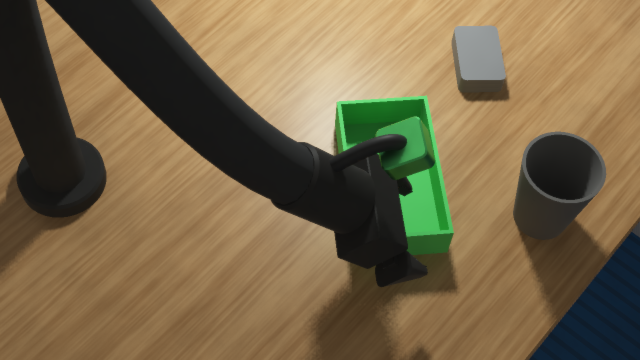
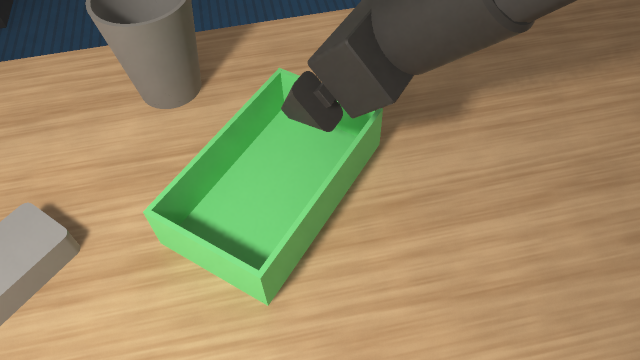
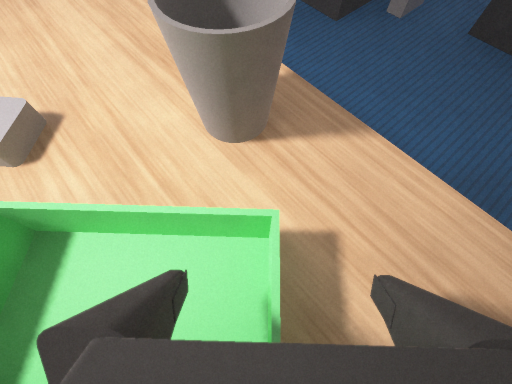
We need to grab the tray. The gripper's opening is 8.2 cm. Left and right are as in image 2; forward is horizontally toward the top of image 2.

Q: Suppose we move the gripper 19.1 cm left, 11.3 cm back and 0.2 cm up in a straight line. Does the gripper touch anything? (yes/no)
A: no
